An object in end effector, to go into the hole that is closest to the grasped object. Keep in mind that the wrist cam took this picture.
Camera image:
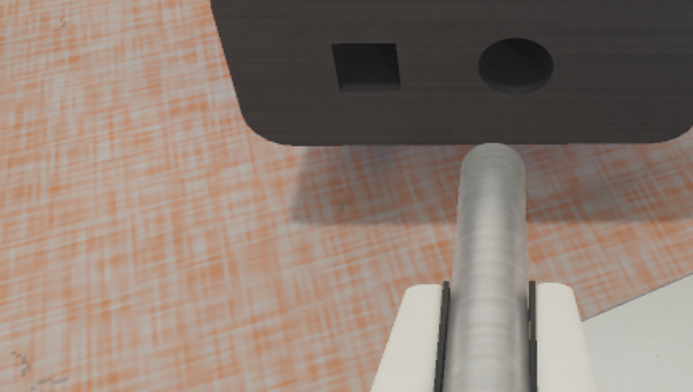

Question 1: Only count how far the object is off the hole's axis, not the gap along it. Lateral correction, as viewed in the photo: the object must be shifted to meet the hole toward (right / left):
Right

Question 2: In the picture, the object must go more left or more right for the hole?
More right

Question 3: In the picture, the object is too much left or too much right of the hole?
Too much left

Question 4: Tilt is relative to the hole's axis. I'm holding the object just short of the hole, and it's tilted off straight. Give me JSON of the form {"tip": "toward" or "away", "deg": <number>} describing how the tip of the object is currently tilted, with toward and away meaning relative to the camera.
{"tip": "away", "deg": 15}
